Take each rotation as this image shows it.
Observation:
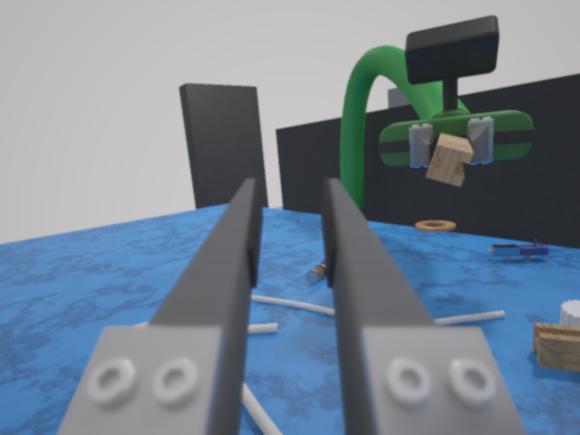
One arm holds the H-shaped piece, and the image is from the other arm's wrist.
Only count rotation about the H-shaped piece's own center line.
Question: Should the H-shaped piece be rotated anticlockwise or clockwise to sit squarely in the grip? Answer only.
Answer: Anticlockwise
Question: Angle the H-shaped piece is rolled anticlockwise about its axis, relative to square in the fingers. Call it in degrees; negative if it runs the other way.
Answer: -19
